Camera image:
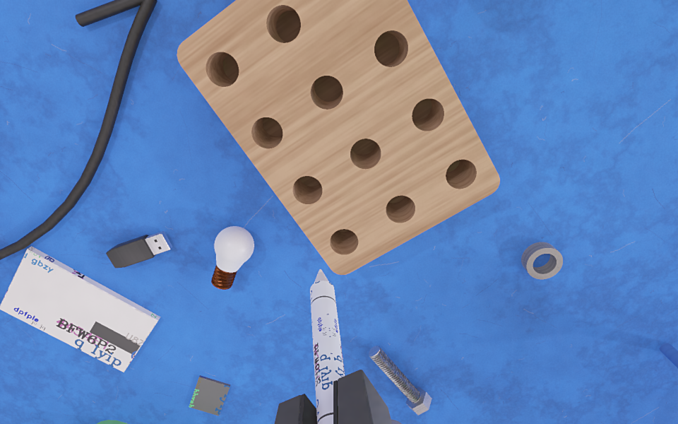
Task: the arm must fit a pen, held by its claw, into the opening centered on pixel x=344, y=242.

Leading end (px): (320, 270)
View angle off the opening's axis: 25.4 degrees
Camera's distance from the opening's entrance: 22.1 cm
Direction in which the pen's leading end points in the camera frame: [-0.08, -0.55, 0.83]
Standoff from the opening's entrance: 23 mm
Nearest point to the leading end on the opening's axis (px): (344, 263)
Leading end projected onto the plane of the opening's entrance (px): (322, 248)
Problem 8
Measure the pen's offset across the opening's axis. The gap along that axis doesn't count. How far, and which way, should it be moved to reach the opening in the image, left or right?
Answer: 11 mm right
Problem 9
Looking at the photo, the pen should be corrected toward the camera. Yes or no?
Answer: Yes
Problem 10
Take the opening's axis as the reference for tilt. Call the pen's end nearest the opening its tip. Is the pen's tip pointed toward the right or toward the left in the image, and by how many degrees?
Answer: Toward the left, 6.2°
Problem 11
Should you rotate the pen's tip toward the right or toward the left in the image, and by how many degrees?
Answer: Toward the right, 6.2°
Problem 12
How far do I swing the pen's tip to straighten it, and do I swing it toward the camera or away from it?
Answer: 11.1°, away from the camera
